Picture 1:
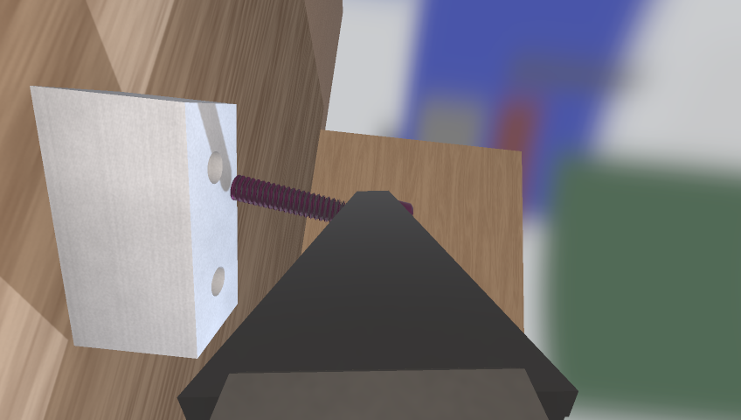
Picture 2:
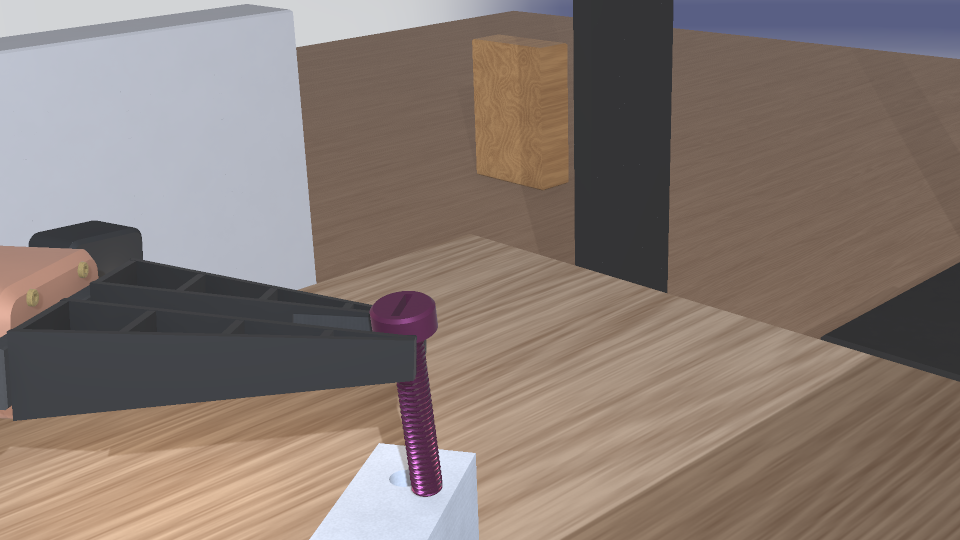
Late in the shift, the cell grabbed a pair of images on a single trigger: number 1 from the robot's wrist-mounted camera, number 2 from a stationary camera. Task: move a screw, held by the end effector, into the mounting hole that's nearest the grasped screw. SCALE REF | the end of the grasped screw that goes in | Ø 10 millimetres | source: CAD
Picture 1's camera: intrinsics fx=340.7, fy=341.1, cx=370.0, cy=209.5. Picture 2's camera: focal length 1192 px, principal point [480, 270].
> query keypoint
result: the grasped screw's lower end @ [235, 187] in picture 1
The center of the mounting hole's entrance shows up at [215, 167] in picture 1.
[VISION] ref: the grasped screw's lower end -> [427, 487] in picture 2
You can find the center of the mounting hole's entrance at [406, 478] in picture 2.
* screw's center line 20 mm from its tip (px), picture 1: [288, 200]
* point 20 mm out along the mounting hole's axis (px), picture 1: [275, 174]
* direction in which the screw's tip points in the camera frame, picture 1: [-0.97, -0.24, -0.02]
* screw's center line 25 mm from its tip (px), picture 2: [418, 420]
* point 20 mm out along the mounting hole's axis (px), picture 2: [402, 422]
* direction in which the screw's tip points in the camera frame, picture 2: [0.09, 0.89, 0.45]
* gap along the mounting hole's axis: 2.6 mm
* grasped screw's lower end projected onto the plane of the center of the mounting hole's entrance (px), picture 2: [427, 495]
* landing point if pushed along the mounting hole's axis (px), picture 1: [228, 186]
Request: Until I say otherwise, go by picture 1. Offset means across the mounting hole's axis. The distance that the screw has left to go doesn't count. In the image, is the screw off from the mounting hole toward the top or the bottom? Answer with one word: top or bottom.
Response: bottom
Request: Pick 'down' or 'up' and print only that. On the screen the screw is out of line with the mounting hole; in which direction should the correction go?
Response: up
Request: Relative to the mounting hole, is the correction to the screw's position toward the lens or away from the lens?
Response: Toward the lens
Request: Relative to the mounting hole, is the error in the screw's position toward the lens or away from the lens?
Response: Away from the lens
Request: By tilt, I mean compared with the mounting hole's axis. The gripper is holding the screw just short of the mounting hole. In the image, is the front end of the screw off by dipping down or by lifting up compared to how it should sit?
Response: up
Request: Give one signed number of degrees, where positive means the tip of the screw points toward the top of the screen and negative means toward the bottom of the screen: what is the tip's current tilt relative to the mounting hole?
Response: 8
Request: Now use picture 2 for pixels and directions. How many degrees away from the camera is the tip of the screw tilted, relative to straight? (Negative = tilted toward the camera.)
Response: 7°
